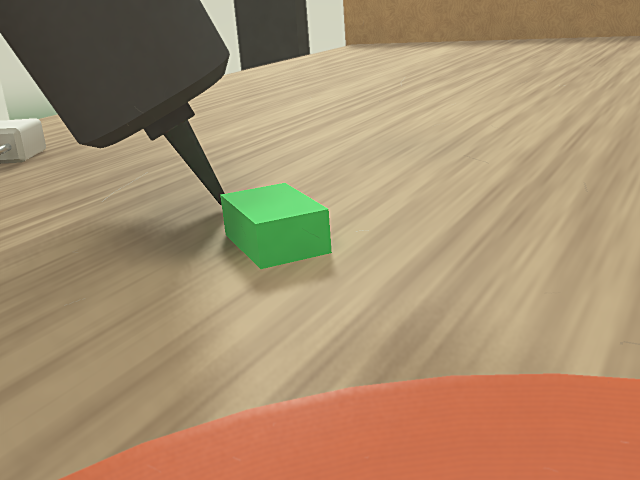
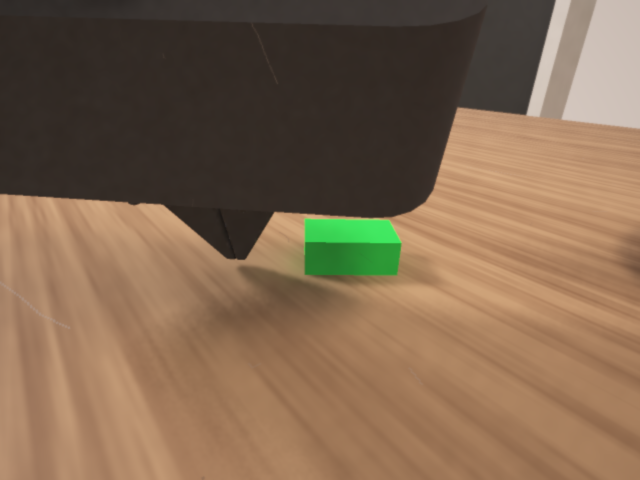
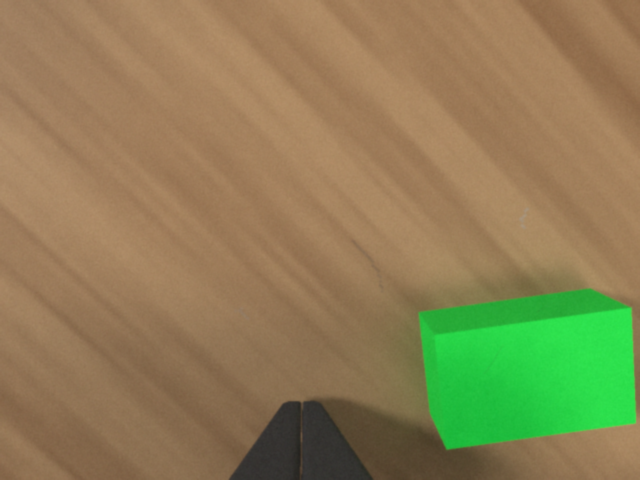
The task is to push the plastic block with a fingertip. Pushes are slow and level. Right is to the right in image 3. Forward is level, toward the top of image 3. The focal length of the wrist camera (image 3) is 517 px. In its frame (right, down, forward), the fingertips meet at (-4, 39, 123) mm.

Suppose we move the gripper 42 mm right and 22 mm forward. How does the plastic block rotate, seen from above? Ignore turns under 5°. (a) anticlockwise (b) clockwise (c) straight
b

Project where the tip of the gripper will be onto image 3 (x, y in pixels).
(480, 313)

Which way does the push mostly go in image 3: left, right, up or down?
right

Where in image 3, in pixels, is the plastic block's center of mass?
(521, 364)

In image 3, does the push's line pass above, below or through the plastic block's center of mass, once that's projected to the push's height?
Above it

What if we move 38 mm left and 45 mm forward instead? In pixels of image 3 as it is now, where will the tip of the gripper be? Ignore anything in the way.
(131, 216)

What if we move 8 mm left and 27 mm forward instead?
(267, 296)
